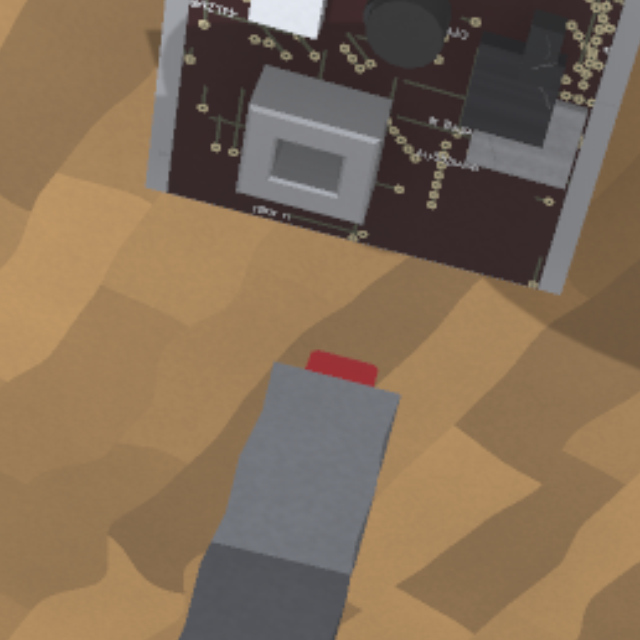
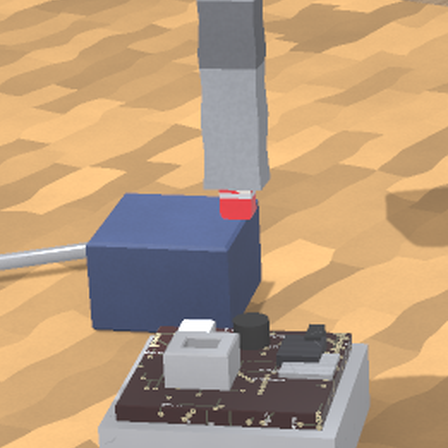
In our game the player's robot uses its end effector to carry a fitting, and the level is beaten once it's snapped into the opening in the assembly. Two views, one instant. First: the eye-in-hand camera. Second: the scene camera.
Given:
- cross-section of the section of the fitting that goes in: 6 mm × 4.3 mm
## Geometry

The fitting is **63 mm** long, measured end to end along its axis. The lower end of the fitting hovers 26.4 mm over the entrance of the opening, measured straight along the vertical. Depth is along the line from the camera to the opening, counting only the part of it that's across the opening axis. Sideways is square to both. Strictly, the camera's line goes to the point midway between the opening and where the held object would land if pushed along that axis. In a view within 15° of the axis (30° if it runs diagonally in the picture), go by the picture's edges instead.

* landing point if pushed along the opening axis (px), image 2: [244, 345]
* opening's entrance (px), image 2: [201, 342]
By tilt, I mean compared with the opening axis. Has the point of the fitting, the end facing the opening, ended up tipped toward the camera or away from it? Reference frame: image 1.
Away from it
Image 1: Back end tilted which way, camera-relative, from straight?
Toward the camera.
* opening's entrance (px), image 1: [306, 168]
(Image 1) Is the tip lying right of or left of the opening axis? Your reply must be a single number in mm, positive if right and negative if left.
8.7
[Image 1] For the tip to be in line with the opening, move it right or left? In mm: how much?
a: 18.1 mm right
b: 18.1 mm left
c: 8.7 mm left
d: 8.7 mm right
c
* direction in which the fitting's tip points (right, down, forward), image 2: [0.03, 0.95, 0.32]
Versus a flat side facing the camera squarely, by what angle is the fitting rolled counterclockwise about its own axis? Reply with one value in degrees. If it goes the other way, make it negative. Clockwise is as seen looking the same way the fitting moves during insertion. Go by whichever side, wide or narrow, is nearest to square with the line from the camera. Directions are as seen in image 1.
3
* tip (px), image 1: [342, 372]
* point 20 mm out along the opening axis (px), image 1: [260, 296]
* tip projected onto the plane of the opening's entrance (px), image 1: [393, 197]
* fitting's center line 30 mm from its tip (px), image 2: [232, 58]
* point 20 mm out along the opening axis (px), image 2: [195, 245]
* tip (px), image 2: [238, 216]
